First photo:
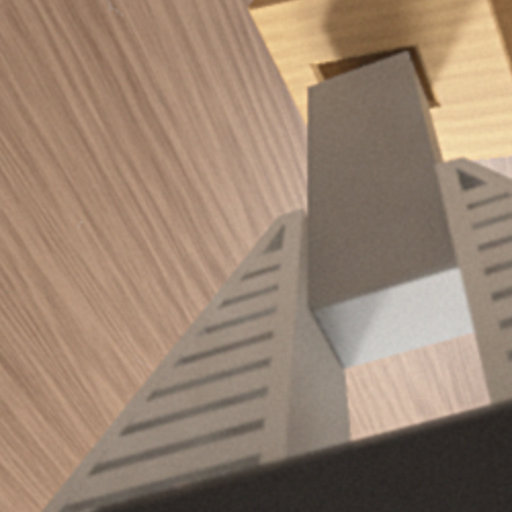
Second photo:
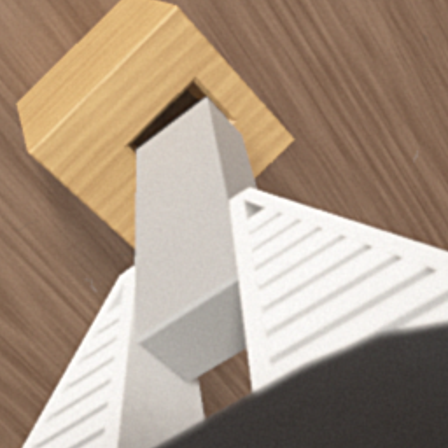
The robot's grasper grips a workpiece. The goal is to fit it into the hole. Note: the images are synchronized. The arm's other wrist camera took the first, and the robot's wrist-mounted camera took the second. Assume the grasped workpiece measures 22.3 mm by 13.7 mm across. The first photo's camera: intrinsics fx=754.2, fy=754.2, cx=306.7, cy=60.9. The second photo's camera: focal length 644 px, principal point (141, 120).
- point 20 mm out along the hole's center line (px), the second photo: (206, 157)
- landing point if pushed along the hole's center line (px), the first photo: (372, 81)
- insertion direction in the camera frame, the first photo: [0.29, -0.57, 0.77]
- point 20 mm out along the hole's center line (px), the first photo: (351, 144)
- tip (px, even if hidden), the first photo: (367, 94)
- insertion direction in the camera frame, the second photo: [-0.23, -0.24, 0.94]
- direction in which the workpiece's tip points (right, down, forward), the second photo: [0.00, -0.47, 0.88]
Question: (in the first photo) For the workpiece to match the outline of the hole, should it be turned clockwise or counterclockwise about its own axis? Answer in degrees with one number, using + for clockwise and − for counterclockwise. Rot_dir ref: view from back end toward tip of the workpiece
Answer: 0
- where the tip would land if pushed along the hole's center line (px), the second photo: (183, 136)
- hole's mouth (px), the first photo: (374, 84)
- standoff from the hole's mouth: 4.6 mm
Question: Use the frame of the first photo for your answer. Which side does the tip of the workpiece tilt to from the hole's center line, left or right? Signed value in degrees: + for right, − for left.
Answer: -14
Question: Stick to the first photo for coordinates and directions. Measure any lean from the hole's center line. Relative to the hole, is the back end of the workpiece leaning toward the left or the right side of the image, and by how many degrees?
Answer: Toward the right side, 14 degrees
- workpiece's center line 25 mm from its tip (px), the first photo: (377, 163)
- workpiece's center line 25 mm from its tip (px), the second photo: (196, 199)
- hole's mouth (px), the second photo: (180, 133)
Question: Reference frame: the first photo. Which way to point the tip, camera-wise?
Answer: Toward the camera.
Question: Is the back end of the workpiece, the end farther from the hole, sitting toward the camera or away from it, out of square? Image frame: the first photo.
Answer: Toward the camera
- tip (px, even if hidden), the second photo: (188, 141)
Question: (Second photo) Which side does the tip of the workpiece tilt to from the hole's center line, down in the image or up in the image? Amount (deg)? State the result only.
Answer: 14° up
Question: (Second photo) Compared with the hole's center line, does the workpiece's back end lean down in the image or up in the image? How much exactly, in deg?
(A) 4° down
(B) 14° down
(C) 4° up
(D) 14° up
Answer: B
